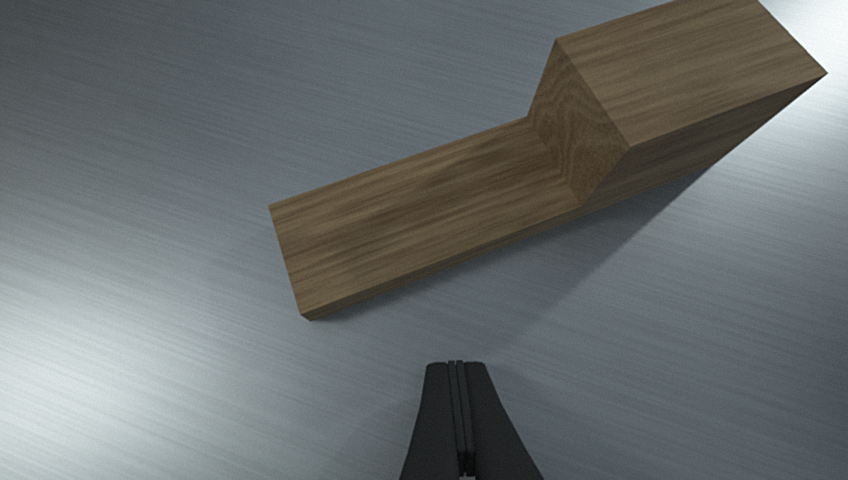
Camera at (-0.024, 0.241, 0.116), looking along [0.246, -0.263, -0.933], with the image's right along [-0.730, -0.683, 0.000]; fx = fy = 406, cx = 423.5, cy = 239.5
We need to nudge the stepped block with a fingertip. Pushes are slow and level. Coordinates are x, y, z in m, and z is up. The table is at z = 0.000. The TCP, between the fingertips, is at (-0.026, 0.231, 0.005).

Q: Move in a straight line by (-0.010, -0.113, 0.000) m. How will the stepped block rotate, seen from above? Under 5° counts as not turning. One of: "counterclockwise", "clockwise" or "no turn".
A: counterclockwise

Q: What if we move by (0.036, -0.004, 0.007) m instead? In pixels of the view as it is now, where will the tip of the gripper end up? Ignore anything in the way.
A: (365, 263)
